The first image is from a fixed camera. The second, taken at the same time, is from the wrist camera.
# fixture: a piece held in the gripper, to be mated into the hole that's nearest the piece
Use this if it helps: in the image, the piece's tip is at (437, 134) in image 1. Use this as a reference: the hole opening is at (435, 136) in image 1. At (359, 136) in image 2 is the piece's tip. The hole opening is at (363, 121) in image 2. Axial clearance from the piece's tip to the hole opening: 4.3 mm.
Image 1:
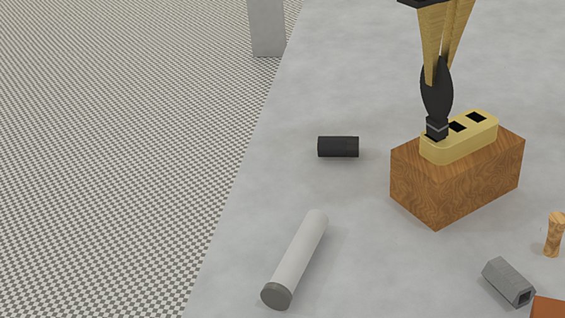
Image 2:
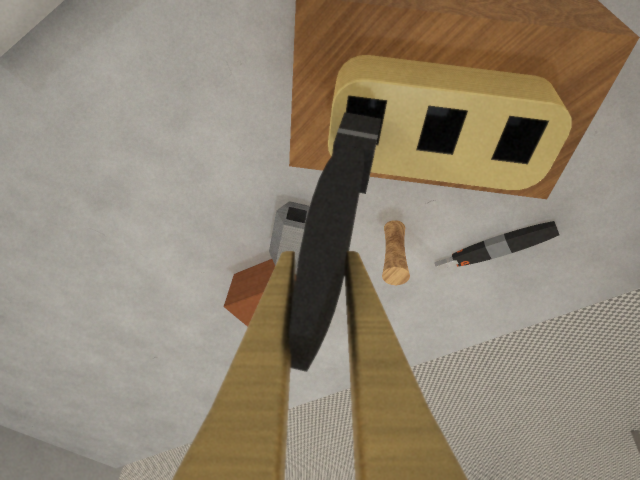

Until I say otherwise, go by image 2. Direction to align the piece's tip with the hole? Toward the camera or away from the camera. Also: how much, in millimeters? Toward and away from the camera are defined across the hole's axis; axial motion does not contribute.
Toward, 4 mm

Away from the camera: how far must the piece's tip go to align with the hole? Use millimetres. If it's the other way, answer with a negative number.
-4

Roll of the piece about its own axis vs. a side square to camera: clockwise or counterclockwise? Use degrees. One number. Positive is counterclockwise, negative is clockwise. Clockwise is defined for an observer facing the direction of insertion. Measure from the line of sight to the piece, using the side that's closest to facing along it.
6

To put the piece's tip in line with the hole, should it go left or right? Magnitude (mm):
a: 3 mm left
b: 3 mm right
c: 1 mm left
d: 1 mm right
d

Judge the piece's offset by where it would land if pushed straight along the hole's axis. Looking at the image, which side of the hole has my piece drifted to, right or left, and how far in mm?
Left, 1 mm

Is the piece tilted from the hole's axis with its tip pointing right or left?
Right

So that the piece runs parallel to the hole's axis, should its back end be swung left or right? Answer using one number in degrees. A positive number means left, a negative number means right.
-6

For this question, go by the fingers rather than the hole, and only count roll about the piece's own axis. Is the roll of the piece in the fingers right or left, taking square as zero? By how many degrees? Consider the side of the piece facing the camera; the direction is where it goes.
Right, 5 degrees

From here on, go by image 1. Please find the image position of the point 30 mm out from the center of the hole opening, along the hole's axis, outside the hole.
(436, 111)

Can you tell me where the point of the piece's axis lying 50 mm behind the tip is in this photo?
(436, 94)

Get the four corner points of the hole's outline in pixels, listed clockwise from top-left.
(423, 134), (433, 130), (446, 137), (436, 142)

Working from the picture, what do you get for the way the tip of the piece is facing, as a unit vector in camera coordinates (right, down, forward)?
[0.17, 0.76, 0.63]

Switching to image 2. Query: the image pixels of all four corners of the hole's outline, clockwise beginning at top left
(348, 96), (386, 100), (377, 144), (342, 140)

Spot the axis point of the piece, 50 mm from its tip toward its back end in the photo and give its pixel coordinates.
(334, 224)

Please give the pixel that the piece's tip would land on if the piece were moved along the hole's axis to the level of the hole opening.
(359, 130)

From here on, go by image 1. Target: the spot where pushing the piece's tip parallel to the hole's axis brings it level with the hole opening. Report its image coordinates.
(437, 138)
